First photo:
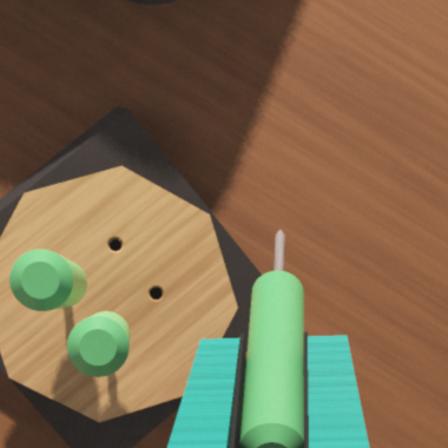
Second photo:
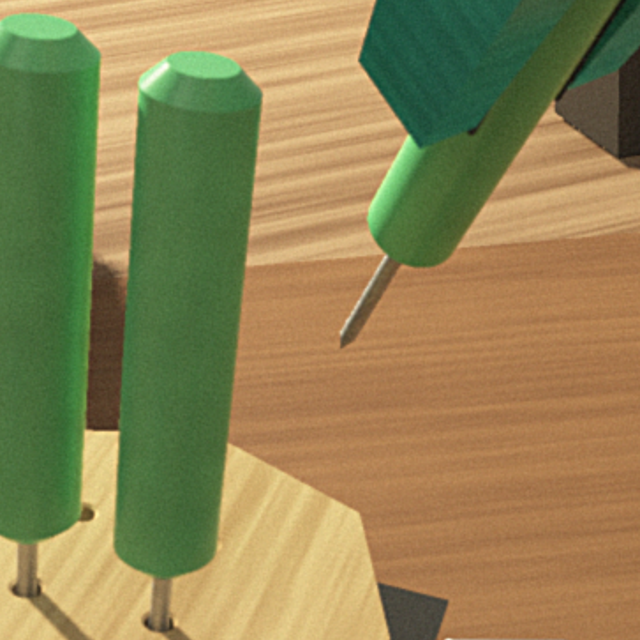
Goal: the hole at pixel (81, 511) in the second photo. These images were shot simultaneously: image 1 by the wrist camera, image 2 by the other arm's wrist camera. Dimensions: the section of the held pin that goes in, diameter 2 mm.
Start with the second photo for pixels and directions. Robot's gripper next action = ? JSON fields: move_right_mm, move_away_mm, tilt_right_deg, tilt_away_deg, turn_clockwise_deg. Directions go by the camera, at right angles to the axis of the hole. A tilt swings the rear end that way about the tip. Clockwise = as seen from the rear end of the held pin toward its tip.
{"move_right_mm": -26.8, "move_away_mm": -22.4, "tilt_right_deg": -10, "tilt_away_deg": 31, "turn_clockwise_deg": 0}

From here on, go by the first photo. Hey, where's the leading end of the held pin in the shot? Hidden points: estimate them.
[280, 229]

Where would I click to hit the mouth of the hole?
[115, 244]

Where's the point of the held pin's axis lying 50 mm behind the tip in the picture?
[275, 362]

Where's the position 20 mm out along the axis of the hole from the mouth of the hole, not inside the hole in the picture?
[113, 239]

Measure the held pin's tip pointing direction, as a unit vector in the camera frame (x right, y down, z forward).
[0.00, -0.57, 0.82]

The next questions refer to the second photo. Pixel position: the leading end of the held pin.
[341, 347]

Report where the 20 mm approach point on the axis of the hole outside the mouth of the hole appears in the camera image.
[88, 349]

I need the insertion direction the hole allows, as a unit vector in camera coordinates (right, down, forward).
[-0.17, 0.83, 0.52]

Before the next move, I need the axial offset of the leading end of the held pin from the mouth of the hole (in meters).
0.0106 m

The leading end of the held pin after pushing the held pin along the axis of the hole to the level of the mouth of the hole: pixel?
[330, 422]

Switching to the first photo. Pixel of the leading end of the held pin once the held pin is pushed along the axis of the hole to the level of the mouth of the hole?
[272, 233]

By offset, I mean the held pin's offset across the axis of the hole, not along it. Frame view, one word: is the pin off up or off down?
up

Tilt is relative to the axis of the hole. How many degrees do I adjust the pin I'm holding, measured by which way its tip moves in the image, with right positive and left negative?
-9°

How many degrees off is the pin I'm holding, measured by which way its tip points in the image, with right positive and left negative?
9°
